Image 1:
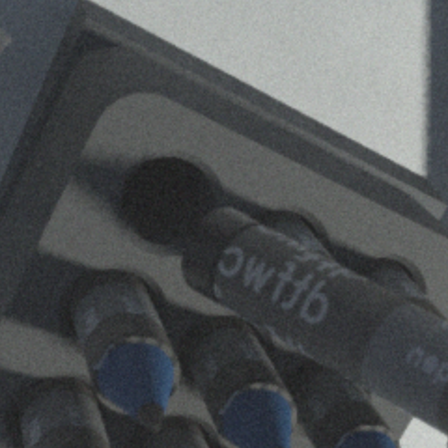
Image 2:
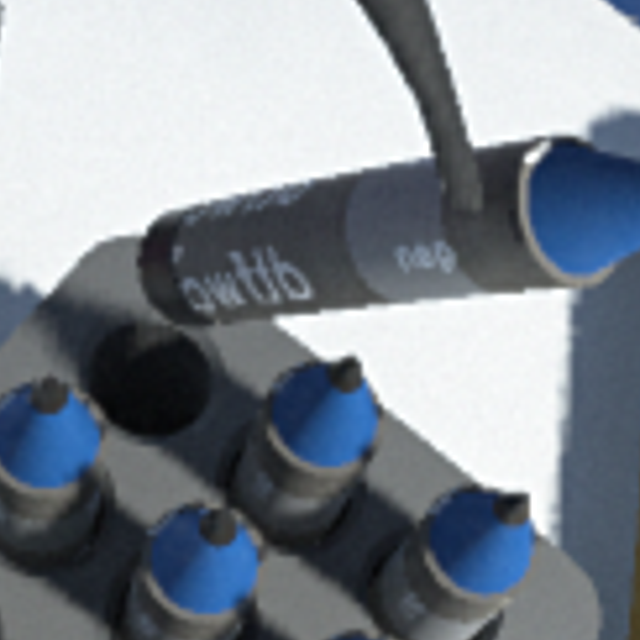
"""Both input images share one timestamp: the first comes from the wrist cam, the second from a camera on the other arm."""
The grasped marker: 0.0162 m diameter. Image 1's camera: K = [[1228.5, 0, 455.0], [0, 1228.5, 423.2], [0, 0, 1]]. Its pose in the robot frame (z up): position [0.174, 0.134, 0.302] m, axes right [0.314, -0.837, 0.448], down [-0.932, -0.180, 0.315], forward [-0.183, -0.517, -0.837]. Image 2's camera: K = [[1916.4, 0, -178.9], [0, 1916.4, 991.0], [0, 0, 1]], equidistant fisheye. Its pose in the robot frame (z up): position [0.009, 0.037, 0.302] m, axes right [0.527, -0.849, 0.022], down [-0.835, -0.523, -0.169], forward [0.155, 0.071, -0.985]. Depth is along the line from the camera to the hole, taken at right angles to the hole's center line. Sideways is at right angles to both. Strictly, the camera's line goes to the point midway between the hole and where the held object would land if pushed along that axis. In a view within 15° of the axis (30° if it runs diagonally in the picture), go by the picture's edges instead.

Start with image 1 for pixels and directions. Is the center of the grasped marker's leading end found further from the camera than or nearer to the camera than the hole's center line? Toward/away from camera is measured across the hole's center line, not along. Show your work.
Image 1: leading end at (211, 248), hole at (169, 204)
Image 2: leading end at (184, 268), hole at (150, 374)
Let g be the gap along the axis, d the offset away from image 1's camera, and s the offset to the right in image 1
s ≈ 2.6 mm
In image 1 it looks 10.0 mm out along the axis: 0.35 g + 0.94 d - 0.01 s = 10.0
In image 2 it looks 14.8 mm out along the axis: 0.36 g - 0.81 d + 0.45 s = 14.8
Solving: g = 33.7 mm, d = -1.9 mm
Answer: Nearer
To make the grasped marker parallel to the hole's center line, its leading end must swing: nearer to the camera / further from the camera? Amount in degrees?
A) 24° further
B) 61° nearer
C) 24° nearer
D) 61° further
A
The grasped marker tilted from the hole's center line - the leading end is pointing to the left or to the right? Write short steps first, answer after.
Leading end at (211, 248)
50 mm back along its center line: (429, 368)
If it were straight, that would be at (282, 366)
The difference has a component of 132.6 px to the right
At about 6.48 px/mm, that's 132.6 / 6.48 = 20.5 mm
Its rear end leans asin(20.5 / 50) = 24° that way, so its leading end points to the left
Answer: Left
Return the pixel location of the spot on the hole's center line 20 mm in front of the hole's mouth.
(188, 238)
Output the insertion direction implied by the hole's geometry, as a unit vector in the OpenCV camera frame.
[-0.37, -0.46, 0.81]
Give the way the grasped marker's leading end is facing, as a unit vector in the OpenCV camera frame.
[-0.79, -0.45, 0.41]
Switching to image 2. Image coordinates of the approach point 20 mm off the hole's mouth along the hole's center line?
(161, 324)
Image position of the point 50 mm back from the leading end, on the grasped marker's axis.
(445, 227)
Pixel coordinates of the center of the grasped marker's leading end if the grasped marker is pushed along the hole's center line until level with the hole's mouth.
(163, 359)
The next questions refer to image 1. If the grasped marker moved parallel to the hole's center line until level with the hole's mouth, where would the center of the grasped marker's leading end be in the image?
(176, 190)
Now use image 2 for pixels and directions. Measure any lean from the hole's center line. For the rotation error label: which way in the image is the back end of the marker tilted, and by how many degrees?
Right, 33°
